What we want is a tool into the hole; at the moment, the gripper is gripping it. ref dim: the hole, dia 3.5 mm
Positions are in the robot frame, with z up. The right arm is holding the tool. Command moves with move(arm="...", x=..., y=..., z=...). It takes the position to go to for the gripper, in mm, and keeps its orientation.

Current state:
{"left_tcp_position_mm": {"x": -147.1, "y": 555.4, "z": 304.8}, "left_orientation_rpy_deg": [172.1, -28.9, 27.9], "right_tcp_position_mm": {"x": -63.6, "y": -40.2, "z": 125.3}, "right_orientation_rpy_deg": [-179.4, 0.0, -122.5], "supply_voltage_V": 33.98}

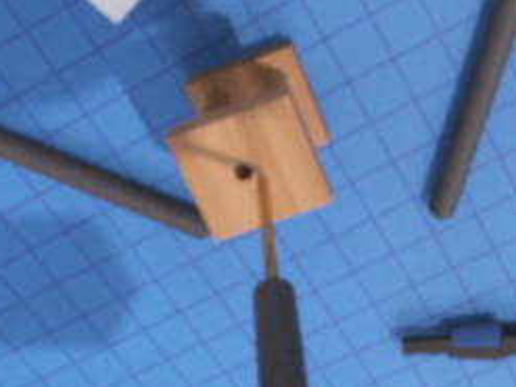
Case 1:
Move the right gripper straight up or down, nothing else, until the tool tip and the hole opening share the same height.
move(arm="right", x=-63.6, y=-40.2, z=125.1)
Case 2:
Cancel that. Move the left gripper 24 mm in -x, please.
move(arm="left", x=-171.1, y=555.4, z=304.8)
